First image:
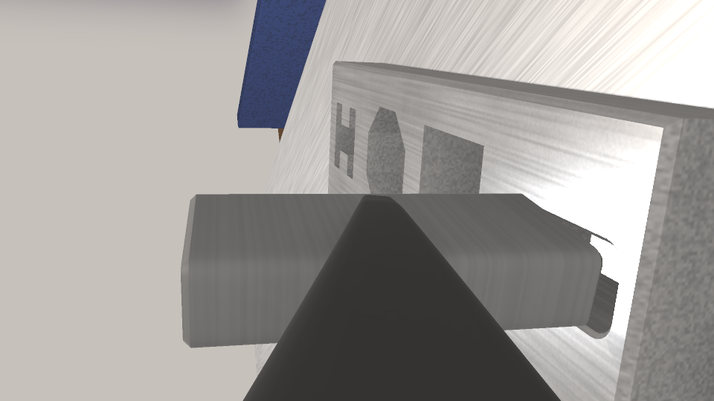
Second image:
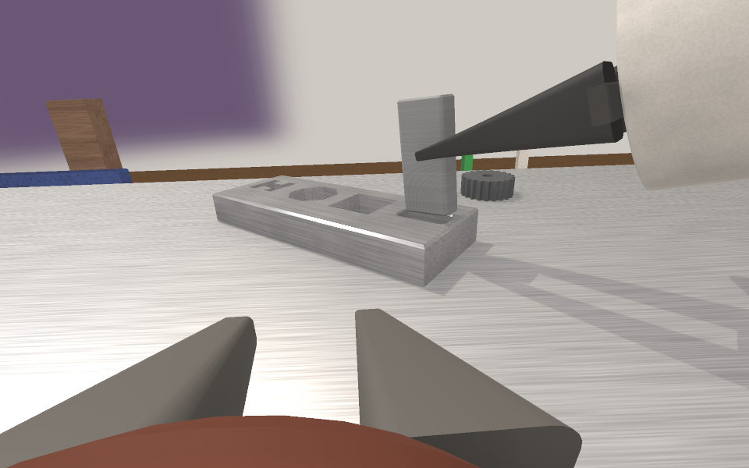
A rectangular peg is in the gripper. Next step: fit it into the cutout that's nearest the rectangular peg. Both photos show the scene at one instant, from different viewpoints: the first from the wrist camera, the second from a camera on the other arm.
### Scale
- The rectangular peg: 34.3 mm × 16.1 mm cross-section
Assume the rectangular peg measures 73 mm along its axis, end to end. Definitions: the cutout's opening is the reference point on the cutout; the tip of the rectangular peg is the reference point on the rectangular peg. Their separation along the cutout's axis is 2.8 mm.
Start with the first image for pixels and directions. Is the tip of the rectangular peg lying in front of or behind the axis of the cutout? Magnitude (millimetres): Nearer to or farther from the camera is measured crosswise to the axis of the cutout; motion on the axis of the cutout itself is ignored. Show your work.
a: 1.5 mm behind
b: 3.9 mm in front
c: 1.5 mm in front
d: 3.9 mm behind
The first image: tip at (552, 253), cutout at (553, 262)
The second image: tip at (430, 210), cutout at (424, 215)
Let g be the gap along the axis, d the offset away from the first image's camera, and s the offset downward in the first image
s ≈ -1.9 mm
In the first image it looks 0.0 mm out along the axis: 0.82 g + 0.58 d = 0.0
In the second image it looks 4.1 mm across the axis (right is positive): -0.99 d - 0.1 s = 4.1
Solving: g = 2.8 mm, d = -3.9 mm
Final answer: b
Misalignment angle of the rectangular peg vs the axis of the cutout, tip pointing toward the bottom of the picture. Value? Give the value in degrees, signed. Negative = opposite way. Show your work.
Tip at (552, 253)
50 mm back along its center line: (315, 259)
If it were straight, that would be at (319, 268)
The difference has a component of 9.9 px toward the top of the picture
At about 5.37 px/mm, that's 9.9 / 5.37 = 1.8 mm
Its back end leans asin(1.8 / 50) = 2° that way, so its tip points toward the bottom of the picture
Final answer: 2
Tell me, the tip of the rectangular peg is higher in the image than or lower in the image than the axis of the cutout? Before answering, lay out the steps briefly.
Tip at (552, 253), cutout at (553, 262)
Gap along the axis ≈ 2.8 mm
Pushed straight in, it lands at (564, 252)
Its miss has a component of 9.1 px toward the top of the picture
Scale that way ≈ 4.73 px/mm
Offset = 9.1 / 4.73 = 1.9 mm
Final answer: higher
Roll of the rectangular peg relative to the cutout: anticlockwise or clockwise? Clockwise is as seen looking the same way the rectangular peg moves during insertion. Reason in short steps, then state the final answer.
Across its tip, its midline runs from (547, 282) to (559, 223)
Matched to the cutout, that would run from (548, 283) to (557, 222)
So it's rolled about 5° clockwise
Final answer: clockwise
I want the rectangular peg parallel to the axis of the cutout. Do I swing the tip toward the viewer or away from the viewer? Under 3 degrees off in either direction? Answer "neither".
away
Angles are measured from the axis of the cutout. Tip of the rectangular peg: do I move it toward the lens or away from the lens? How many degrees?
Away from the lens, 5°
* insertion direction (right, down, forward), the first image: [0.95, -0.03, 0.30]
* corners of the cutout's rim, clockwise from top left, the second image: (395, 214), (408, 207), (455, 216), (443, 224)
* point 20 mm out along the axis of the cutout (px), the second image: (425, 187)
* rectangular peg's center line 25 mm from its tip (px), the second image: (428, 174)
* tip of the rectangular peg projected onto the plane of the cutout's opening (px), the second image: (430, 214)
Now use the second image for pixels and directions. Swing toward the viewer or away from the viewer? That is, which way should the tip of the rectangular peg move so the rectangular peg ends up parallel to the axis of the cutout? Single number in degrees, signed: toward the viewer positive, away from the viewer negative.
-3
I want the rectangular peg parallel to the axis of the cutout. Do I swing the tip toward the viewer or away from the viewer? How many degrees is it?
3 degrees away
